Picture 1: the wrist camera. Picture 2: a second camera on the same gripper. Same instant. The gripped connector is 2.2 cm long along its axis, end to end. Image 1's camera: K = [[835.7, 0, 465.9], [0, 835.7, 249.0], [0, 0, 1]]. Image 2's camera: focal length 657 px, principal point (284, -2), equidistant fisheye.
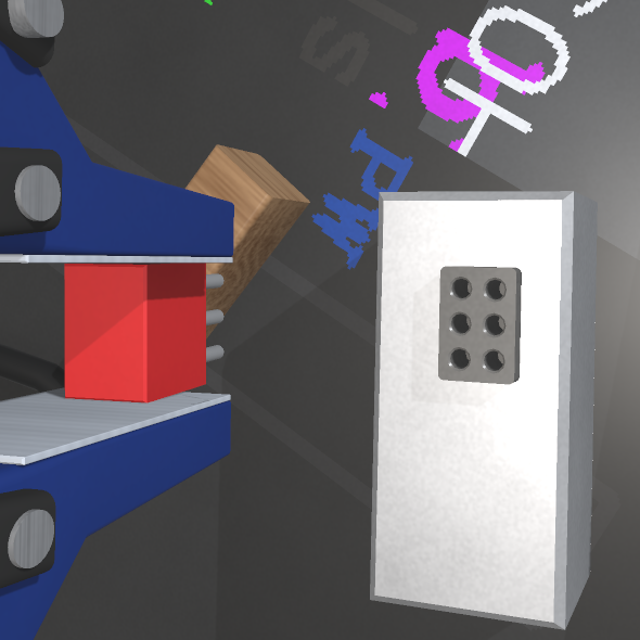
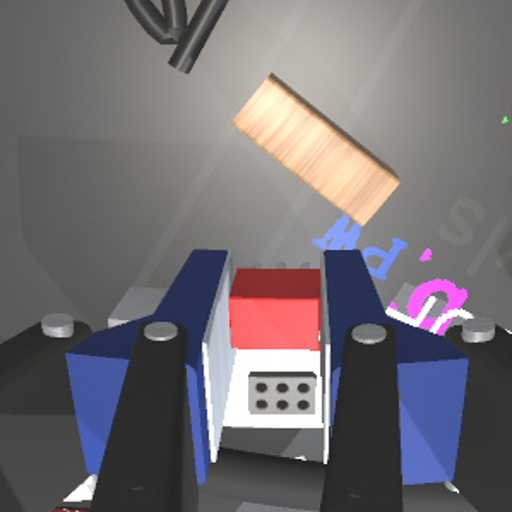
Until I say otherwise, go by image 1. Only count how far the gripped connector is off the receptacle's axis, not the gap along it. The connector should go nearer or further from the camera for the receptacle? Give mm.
Nearer, 37.0 mm.

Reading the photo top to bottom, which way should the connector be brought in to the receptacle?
Toward the bottom

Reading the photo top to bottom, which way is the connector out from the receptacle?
Toward the top

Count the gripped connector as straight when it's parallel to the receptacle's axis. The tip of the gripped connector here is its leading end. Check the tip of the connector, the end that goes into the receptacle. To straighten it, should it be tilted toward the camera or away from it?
Toward the camera

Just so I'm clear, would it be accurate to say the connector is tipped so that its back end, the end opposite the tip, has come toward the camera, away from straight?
Yes

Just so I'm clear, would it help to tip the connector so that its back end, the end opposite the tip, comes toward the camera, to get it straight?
No

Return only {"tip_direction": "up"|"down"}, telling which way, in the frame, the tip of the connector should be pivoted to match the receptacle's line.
{"tip_direction": "down"}

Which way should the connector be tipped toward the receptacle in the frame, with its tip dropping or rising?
dropping
